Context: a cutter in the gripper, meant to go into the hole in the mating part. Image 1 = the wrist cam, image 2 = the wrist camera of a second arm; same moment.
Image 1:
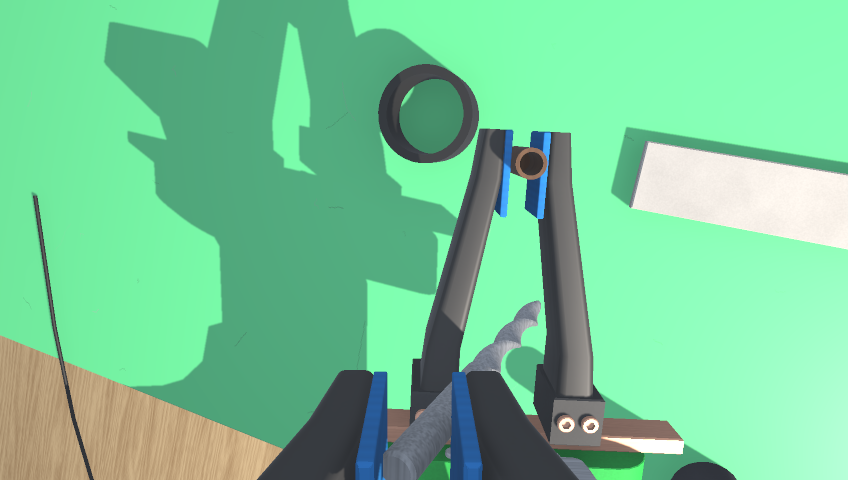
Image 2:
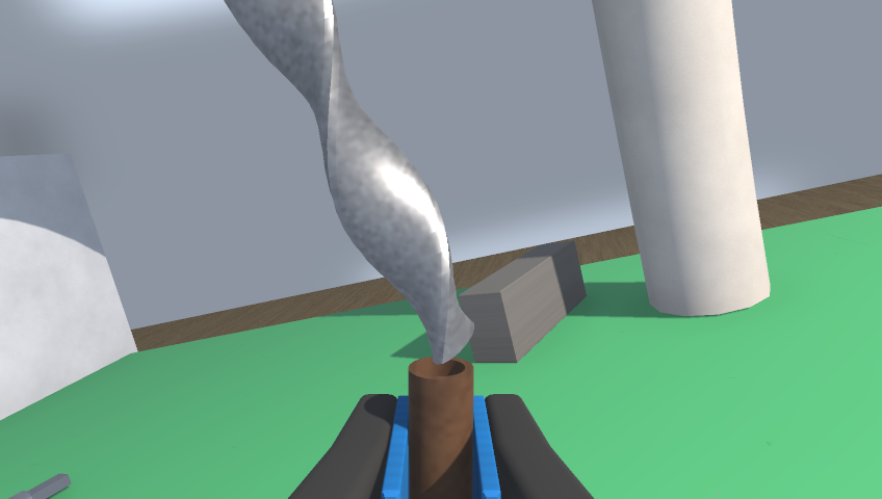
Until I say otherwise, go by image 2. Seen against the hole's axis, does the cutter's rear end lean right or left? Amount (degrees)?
Left, 25.8 deg
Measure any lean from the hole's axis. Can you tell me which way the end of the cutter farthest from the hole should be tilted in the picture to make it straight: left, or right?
Right
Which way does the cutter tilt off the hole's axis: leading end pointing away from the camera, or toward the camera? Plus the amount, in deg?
Away, 2.9 deg
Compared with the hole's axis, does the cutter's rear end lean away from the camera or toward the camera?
Toward
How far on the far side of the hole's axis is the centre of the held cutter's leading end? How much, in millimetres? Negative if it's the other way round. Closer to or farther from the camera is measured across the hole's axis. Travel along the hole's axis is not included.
-39
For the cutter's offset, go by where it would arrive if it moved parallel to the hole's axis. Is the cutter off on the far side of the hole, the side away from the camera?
No
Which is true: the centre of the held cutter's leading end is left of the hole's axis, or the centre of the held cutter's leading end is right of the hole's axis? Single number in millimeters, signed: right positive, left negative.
1
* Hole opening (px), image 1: x=531, y=163
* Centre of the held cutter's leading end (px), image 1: x=534, y=310
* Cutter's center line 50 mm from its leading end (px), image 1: x=469, y=386
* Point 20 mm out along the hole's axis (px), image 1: x=546, y=167
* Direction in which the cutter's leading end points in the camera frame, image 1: [0.43, -0.19, 0.88]
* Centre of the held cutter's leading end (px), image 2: x=454, y=341
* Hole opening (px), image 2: x=441, y=367
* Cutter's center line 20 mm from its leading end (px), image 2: x=317, y=71
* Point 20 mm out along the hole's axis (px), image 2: x=441, y=226
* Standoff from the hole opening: 17 mm
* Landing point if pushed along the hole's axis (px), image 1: x=523, y=293
